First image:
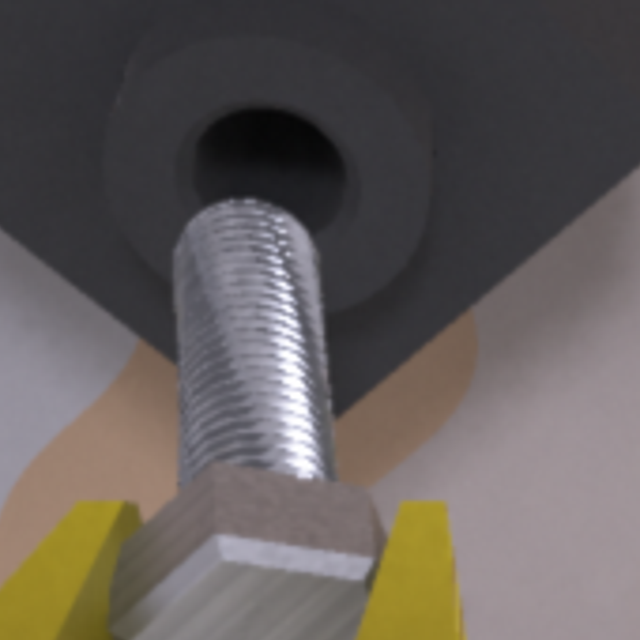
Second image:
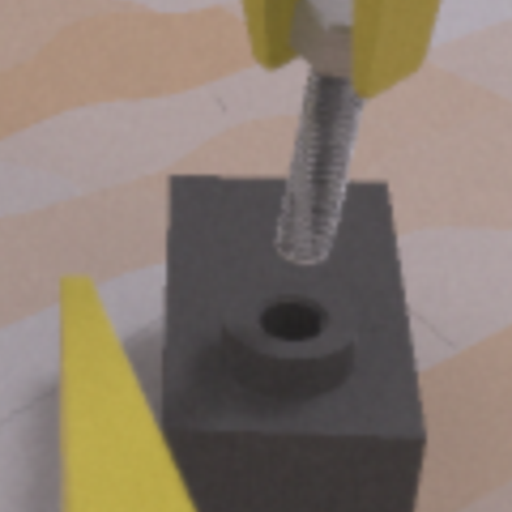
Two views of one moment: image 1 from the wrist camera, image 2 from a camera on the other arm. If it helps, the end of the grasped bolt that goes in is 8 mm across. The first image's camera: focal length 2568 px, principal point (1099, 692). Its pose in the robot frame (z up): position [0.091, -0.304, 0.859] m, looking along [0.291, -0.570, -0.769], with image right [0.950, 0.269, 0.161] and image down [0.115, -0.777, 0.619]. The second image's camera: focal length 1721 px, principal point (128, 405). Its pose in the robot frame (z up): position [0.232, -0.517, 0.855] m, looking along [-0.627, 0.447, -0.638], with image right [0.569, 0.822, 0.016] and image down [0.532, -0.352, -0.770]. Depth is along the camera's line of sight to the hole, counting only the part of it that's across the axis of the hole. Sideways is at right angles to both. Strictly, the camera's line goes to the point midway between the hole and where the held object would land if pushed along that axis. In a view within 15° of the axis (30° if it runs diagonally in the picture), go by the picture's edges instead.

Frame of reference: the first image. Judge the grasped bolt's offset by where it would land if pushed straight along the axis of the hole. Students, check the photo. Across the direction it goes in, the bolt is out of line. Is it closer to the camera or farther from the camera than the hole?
Closer

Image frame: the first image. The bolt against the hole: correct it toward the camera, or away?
away

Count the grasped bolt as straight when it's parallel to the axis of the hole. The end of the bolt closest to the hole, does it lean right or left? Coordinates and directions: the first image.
It leans left.

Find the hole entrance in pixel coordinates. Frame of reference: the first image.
(268, 183)

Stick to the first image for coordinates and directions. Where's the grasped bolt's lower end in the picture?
(246, 256)

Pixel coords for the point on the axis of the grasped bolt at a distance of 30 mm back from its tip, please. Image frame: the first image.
(263, 552)

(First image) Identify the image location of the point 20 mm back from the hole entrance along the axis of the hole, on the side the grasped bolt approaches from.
(237, 349)

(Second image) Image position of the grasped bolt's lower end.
(302, 247)

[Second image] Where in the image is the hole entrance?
(291, 317)

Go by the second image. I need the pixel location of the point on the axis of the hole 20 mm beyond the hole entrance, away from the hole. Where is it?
(303, 199)

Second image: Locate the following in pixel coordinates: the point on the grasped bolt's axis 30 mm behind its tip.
(341, 64)

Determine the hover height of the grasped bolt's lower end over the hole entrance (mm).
11 mm

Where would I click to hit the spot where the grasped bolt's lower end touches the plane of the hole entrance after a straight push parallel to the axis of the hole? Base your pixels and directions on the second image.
(296, 313)

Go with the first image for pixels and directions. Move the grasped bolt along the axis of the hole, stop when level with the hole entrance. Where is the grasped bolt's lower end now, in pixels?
(264, 166)
